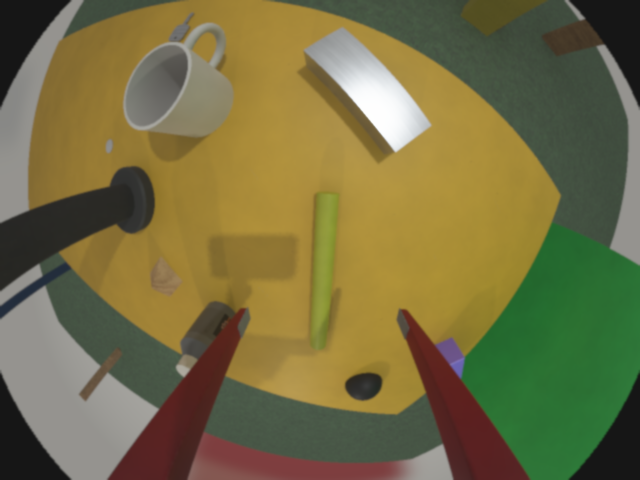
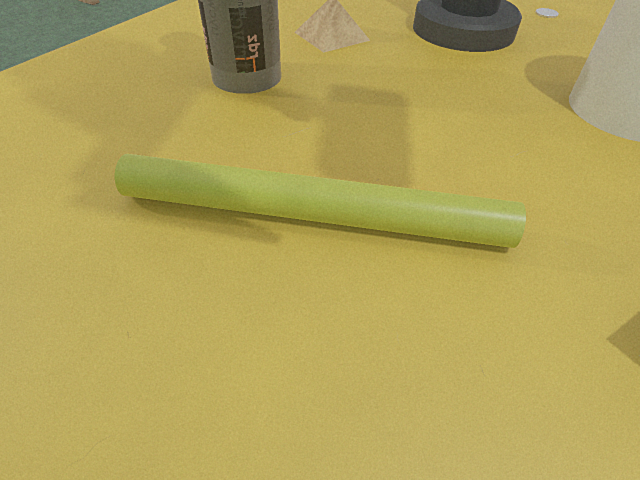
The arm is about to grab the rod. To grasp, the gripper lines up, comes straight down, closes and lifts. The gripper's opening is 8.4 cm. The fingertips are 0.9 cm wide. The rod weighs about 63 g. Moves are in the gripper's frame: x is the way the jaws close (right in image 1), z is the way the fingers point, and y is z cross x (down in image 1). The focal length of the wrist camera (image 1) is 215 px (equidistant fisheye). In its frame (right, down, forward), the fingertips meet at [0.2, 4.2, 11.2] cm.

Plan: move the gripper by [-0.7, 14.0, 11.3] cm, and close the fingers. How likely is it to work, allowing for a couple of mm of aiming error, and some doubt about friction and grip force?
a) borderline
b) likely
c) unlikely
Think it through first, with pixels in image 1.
Open fingertips: [287, 341] and [349, 342]
Their height above the table: 0.8 cm
Way in: clear.
The fingers overlap it by 1.4 cm from their tips.
Width at the pads: 2.1 cm
Once gripped, the pads press on it head-on.
Weight: about 63 g
Center of mass: [322, 282], 9.6 cm horizontally from the middle of where it's gripped
The pads can hold that.
Answer: b

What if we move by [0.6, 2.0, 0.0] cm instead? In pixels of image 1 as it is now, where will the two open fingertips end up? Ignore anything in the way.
[264, 338] and [400, 338]

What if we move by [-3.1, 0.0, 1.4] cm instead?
[212, 295] and [341, 302]
